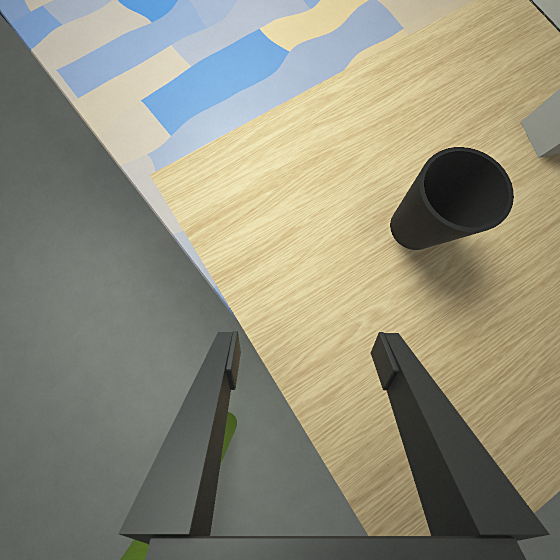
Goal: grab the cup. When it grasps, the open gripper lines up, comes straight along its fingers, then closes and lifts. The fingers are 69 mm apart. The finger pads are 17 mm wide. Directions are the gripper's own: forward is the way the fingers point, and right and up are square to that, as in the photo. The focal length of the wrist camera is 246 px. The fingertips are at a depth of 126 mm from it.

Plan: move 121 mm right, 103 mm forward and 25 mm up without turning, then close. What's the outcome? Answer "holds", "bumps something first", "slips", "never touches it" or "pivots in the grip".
holds

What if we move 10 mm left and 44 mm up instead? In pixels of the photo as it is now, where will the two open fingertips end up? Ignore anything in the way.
[203, 272] and [375, 274]

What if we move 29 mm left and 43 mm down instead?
[199, 384] and [310, 385]
